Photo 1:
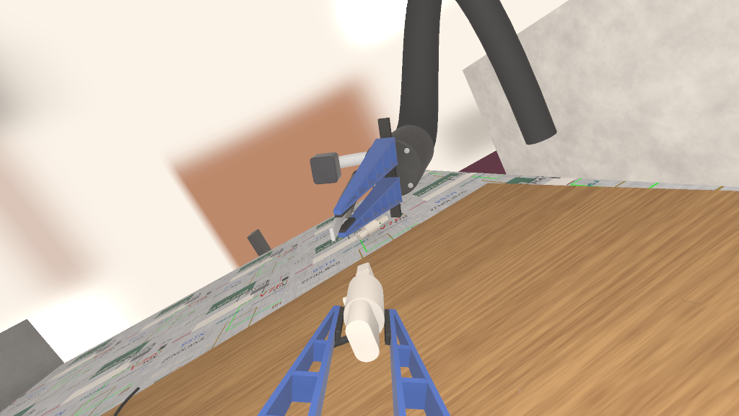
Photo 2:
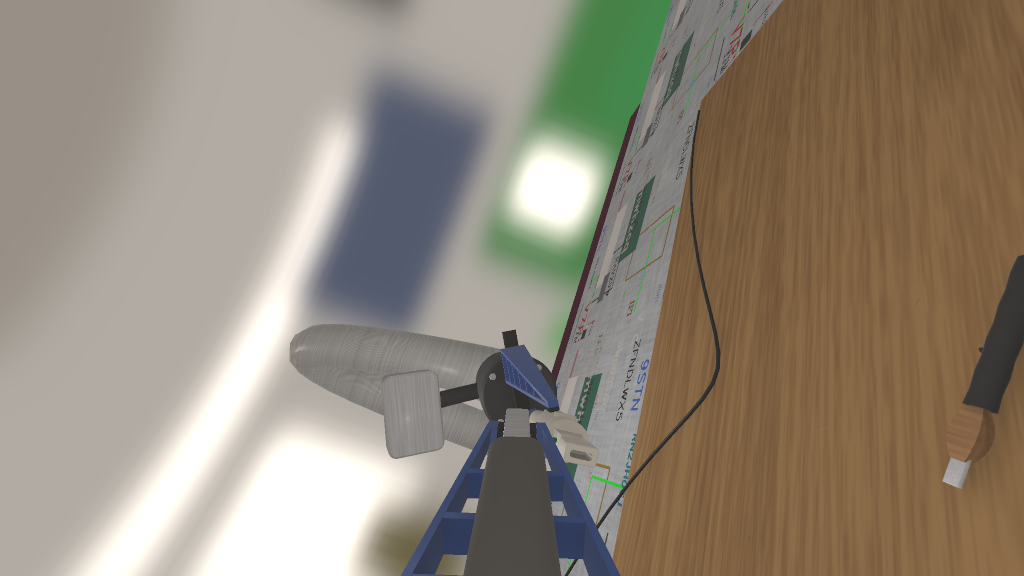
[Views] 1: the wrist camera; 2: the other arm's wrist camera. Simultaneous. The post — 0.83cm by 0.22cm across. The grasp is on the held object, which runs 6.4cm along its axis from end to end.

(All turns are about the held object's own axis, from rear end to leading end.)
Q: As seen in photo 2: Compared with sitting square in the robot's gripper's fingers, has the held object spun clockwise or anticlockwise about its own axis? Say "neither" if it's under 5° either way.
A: clockwise
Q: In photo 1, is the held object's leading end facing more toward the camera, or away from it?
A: away
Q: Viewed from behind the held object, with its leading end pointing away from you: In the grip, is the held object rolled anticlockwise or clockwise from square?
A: anticlockwise
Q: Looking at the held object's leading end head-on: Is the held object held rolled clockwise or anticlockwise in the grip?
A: clockwise
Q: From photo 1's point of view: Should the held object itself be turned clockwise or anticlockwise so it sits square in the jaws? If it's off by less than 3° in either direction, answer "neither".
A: clockwise
